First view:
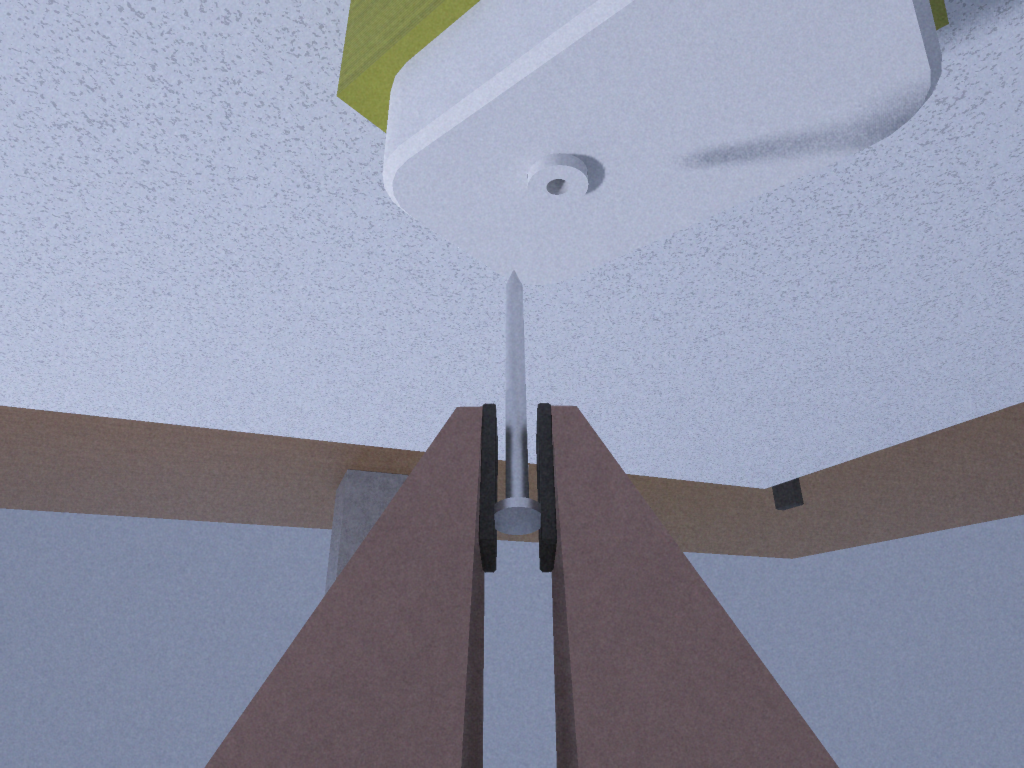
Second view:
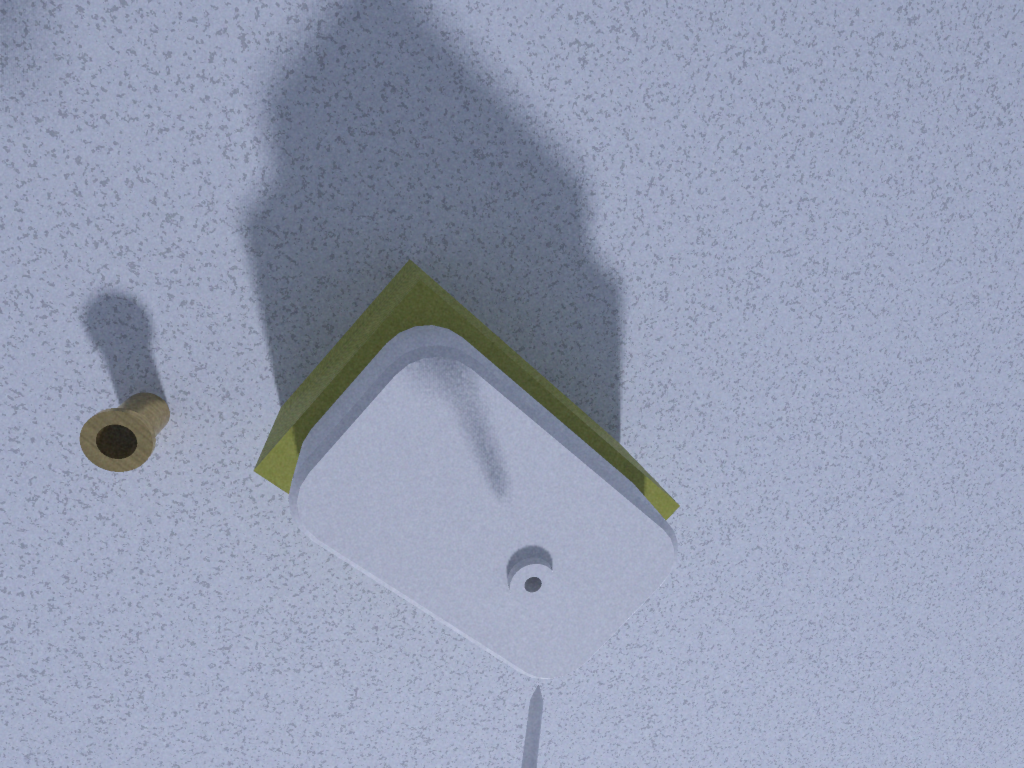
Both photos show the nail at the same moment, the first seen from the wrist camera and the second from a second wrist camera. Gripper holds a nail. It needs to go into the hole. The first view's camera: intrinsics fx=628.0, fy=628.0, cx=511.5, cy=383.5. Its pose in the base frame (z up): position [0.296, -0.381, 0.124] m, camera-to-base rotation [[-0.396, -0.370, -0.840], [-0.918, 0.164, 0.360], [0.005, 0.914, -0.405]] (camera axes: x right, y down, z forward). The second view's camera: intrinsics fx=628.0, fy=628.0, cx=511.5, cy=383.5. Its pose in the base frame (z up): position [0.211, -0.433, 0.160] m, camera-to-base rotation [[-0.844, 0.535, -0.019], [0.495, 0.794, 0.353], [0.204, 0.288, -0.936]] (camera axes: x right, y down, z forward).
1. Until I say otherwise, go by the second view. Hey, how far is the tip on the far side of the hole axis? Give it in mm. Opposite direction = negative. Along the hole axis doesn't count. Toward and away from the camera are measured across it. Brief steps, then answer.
The second view: tip at [538, 685], hole at [533, 584]
The first view: tip at [513, 271], hole at [557, 187]
Let g be the gap along the axis, d the offset away from the second view's camera, and s the offset to the right in the second view
s ≈ -5.2 mm
In the second view it looks 15.2 mm out along the axis: 0.6 g + 0.8 d + 0.03 s = 15.2
In the first view it looks -6.3 mm across the axis (right is positive): -1.0 d + 0.08 s = -6.3
Solving: g = 17.7 mm, d = 5.9 mm
Answer: 5.9
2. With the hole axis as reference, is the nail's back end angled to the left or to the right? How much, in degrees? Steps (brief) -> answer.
Tip at [538, 685]
10 mm back along its center line: [532, 736]
If it were straight, that would be at [554, 734]
The difference has a component of 21.6 px to the left
At about 6.62 px/mm, that's 21.6 / 6.62 = 3.3 mm
Its back end leans asin(3.3 / 10) = 19° that way, so its tip points to the right
Answer: 19° left
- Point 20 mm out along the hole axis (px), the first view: [562, 302]
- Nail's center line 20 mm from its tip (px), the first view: [515, 381]
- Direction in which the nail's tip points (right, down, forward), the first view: [-0.01, -0.73, 0.69]
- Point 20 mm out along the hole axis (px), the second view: [562, 657]
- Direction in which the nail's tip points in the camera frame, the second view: [0.13, -0.33, 0.94]
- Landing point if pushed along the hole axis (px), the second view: [516, 618]
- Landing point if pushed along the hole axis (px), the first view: [513, 167]
